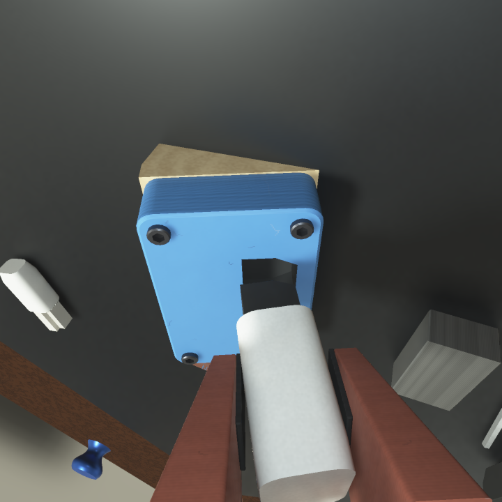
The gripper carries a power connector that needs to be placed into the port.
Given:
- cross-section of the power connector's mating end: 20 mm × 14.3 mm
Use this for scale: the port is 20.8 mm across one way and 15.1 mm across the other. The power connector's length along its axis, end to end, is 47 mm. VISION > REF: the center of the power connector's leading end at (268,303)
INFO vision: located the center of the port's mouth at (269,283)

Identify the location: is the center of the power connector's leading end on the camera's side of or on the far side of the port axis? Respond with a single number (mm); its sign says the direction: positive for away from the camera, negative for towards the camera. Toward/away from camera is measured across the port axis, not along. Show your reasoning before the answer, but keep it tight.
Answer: Tip at (268,303), port at (269,283)
Gap along the axis ≈ 6.8 mm
Pushed straight in, it lands at (266,284)
Its miss has a component of 0.8 px away from the camera
Scale that way ≈ 2.23 px/mm
Offset = 0.8 / 2.23 = 0.4 mm
Final answer: 0.4
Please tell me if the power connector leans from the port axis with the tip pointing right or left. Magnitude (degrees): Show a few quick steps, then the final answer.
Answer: Tip at (268,303)
30 mm back along its center line: (289,411)
If it were straight, that would be at (276,412)
The difference has a component of 13.0 px right
At about 4.46 px/mm, that's 13.0 / 4.46 = 2.9 mm
Its back end leans asin(2.9 / 30) = 6° that way, so its tip points left
Final answer: Left, 6 deg
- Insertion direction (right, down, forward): [-0.04, -0.73, 0.69]
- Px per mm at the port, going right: 3.5
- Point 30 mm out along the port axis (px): (277,382)
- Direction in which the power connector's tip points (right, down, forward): [-0.13, -0.72, 0.68]
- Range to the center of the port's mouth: 12.1 cm
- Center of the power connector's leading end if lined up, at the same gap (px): (271,302)
